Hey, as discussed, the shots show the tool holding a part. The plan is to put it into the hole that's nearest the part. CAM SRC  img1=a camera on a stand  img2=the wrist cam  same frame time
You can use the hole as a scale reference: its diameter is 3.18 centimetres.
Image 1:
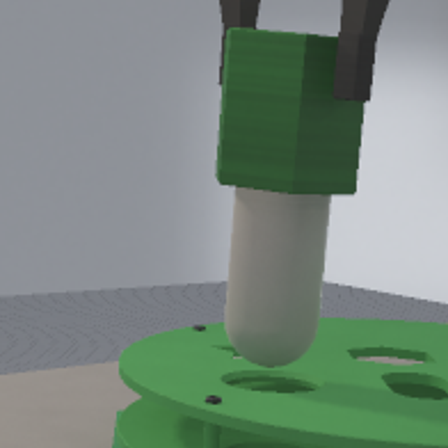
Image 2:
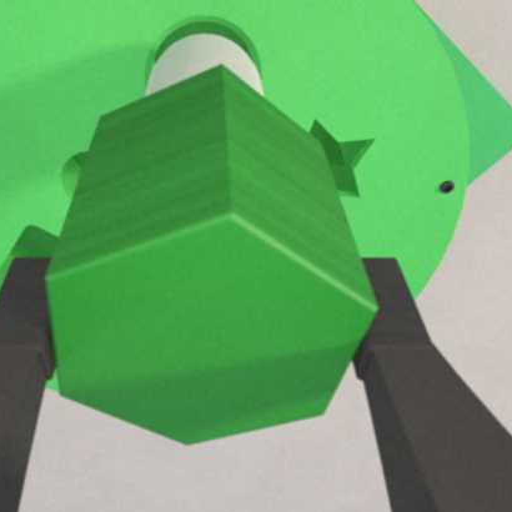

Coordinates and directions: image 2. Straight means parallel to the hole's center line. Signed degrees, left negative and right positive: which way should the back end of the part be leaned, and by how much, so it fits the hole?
+3.0°
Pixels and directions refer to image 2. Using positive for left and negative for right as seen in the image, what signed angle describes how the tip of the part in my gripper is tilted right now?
-3.0°
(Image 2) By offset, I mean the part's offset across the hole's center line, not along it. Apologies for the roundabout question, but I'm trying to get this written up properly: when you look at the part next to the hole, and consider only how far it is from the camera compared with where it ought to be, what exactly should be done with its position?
Move it farther from the camera
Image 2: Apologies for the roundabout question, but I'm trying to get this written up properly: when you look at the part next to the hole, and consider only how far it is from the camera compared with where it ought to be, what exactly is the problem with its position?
It's too close to the camera
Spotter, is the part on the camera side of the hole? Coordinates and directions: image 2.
Yes
